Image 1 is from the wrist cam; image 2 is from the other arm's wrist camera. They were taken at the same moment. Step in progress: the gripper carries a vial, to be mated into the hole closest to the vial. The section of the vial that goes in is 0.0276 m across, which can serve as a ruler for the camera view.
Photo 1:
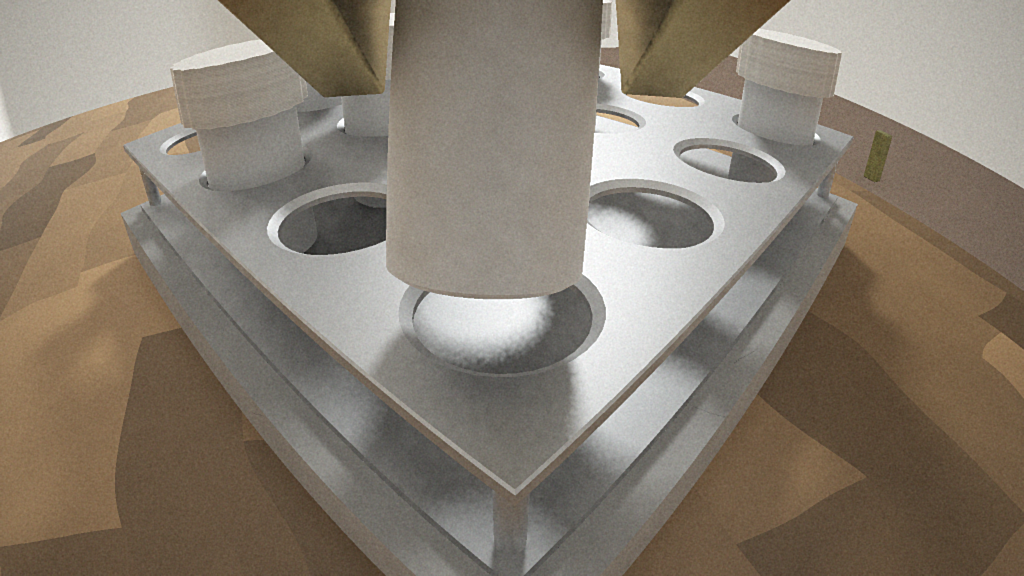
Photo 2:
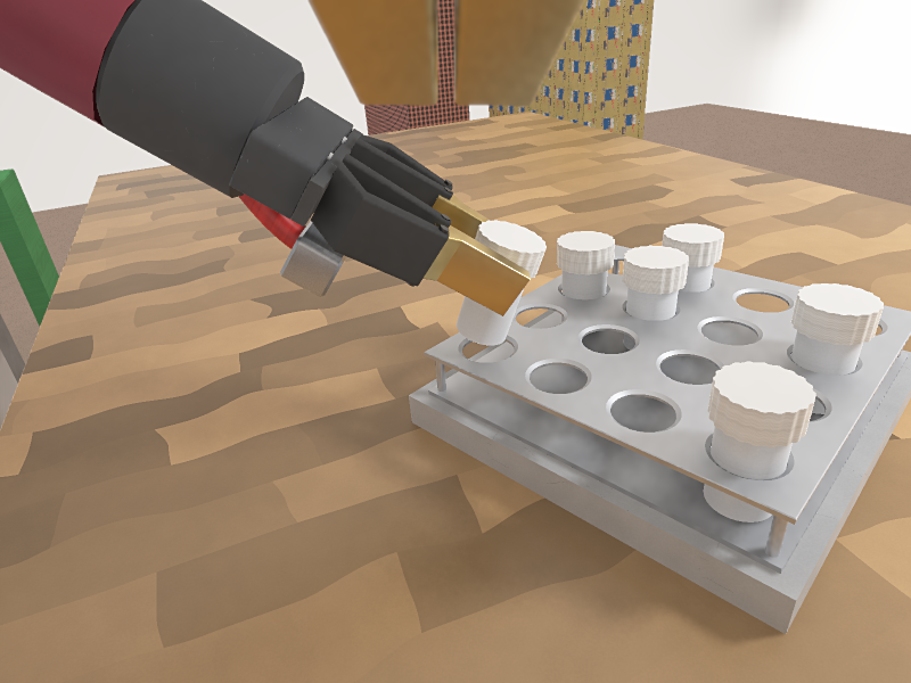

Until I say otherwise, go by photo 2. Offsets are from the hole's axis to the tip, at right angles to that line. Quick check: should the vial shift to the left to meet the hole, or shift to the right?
It should shift to the right.
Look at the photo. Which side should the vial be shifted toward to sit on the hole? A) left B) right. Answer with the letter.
B
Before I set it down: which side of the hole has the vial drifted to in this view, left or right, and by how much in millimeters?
Left, 3.6 millimeters
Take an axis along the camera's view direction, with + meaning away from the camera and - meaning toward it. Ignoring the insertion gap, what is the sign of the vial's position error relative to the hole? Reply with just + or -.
+
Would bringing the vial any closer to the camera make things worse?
No
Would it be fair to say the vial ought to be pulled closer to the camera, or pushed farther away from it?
pulled
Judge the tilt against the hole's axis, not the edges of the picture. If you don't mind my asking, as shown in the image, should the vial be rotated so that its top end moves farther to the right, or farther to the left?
Its top end should move 19° farther to the left.
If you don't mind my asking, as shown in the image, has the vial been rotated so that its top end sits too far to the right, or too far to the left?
Its top end sits 19° too far to the right.
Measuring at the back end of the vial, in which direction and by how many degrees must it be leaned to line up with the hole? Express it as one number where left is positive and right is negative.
+19°
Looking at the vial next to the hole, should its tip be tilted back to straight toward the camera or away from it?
Its tip should be tilted back toward the camera.
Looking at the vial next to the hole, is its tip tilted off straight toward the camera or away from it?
Its tip is tilted off away from the camera.
